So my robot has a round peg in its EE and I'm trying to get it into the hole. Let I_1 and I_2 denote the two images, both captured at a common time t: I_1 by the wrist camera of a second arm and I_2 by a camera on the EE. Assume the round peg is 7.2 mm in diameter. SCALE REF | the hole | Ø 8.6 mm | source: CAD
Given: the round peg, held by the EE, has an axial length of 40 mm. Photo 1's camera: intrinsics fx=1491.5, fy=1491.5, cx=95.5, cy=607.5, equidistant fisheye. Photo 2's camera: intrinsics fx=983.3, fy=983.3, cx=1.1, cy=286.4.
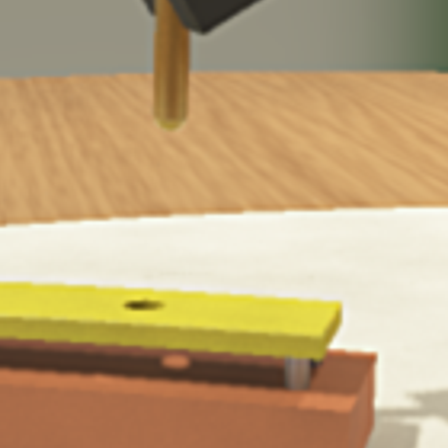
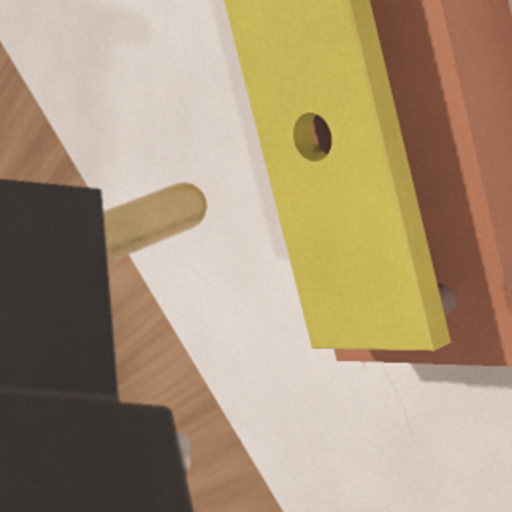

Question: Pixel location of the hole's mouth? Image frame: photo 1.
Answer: (144, 305)
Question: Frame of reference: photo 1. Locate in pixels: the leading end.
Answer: (170, 130)
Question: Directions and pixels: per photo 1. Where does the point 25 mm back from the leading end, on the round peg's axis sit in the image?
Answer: (173, 9)
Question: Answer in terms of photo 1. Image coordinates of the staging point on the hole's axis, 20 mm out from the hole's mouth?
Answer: (143, 208)
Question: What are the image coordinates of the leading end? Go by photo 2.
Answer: (201, 199)
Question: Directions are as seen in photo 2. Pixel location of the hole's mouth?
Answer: (312, 137)
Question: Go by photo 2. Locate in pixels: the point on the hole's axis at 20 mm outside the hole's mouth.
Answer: (226, 163)
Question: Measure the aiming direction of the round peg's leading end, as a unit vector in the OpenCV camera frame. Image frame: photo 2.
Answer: [0.86, -0.34, 0.39]
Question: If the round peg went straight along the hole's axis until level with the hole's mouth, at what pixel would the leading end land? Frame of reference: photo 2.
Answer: (358, 147)
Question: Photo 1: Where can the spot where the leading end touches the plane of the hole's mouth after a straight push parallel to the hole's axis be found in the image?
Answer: (171, 295)
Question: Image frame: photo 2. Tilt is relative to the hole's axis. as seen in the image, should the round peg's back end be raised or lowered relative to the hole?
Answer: it should be raised.
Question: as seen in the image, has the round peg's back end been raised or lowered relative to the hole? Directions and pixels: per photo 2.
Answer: it's been lowered.
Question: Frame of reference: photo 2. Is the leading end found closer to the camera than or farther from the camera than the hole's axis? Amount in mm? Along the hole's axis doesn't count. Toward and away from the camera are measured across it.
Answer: closer, 8.8 mm
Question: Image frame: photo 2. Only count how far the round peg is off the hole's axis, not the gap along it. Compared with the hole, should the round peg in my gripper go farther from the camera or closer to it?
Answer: It should go farther from the camera.
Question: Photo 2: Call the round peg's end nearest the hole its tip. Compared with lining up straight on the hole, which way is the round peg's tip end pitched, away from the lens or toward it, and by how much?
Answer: Toward the lens, 5°
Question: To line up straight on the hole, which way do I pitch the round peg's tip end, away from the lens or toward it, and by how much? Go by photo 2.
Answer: Away from the lens, 5°
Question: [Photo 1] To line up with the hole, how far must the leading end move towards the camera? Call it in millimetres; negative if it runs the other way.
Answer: 7.9
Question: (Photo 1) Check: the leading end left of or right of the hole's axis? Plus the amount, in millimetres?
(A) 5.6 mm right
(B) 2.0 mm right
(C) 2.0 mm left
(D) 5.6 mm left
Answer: A
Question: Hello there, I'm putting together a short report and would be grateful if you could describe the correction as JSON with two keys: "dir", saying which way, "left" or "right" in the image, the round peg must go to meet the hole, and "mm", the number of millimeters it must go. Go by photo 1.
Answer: {"dir": "left", "mm": 5.6}
